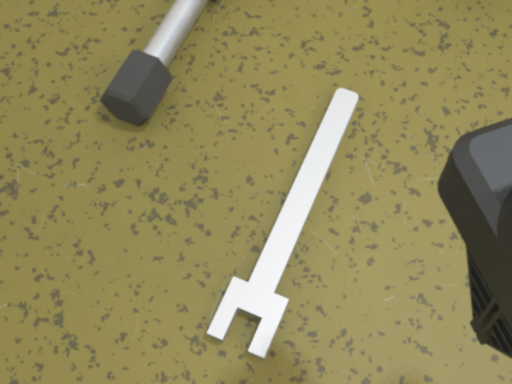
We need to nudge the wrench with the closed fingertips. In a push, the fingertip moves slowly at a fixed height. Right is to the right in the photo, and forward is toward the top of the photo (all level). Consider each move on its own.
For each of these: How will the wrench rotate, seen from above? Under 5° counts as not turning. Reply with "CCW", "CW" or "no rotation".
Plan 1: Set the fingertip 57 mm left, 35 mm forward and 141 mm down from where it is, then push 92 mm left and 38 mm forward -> CW
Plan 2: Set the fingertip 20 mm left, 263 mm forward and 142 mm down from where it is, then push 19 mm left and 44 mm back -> no rotation
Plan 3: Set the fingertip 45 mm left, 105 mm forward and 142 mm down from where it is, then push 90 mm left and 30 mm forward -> CW
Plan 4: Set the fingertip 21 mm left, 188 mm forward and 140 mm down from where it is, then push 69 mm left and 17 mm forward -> CCW
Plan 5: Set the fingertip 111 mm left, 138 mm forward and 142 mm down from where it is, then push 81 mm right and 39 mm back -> CW
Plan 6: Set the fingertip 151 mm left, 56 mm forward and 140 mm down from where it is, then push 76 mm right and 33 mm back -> CCW
